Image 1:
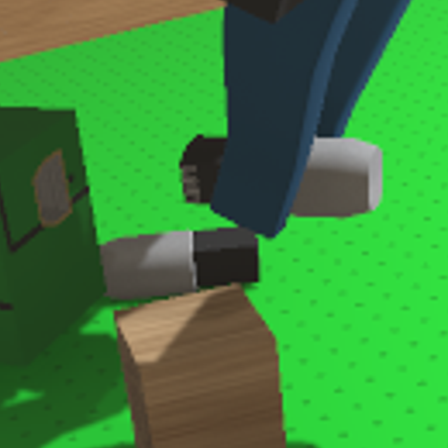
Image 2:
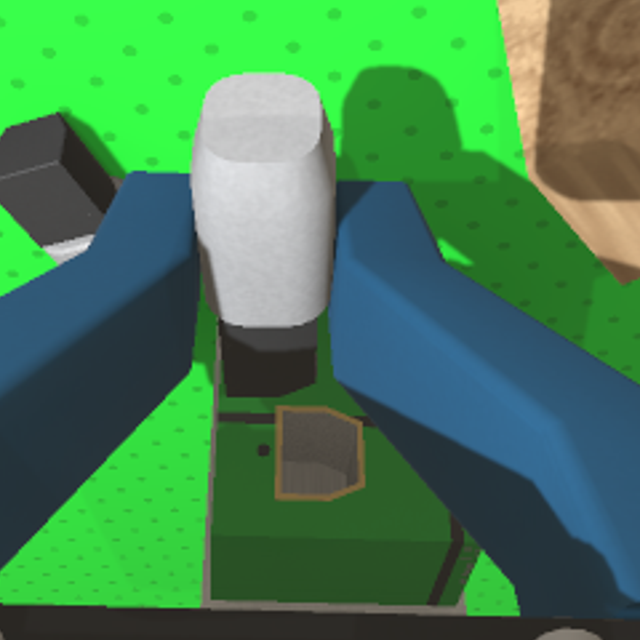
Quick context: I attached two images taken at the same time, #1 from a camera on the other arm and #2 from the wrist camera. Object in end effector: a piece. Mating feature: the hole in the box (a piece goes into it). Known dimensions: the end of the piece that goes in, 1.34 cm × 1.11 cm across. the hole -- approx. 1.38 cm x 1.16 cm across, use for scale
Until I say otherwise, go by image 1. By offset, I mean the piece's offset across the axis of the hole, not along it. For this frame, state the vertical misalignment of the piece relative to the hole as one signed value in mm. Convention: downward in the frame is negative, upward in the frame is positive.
+6 mm
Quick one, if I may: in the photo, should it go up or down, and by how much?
Down, 6 mm
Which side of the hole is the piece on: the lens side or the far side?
the far side
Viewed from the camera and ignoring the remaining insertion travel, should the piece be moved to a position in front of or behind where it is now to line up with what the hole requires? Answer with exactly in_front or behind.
in_front
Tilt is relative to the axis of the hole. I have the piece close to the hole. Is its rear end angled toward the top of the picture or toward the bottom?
Top
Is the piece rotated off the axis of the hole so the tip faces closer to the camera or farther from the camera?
Closer
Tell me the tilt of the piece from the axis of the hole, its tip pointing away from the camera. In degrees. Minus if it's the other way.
-3
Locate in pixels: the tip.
(190, 173)
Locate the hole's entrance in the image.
(51, 191)
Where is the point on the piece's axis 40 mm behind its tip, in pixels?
(363, 178)
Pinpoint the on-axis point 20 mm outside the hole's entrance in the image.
(127, 197)
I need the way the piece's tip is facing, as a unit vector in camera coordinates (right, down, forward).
[-0.92, -0.13, 0.36]
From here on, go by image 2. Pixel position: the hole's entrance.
(319, 452)
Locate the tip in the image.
(272, 352)
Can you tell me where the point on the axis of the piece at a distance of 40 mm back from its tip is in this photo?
(262, 134)
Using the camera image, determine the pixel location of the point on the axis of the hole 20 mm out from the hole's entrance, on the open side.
(330, 384)
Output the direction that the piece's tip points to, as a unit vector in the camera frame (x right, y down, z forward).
[0.01, 0.64, 0.77]
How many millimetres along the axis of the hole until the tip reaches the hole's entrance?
32 mm
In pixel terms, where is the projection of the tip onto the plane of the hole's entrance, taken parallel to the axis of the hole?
(263, 468)
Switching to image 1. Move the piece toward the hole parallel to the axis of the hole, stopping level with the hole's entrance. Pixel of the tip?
(67, 165)
